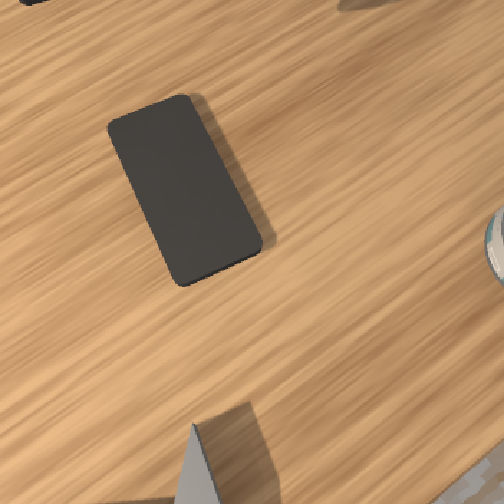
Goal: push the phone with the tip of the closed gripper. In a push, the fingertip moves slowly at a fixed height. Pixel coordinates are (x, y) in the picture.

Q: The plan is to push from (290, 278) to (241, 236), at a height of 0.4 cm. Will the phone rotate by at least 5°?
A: No
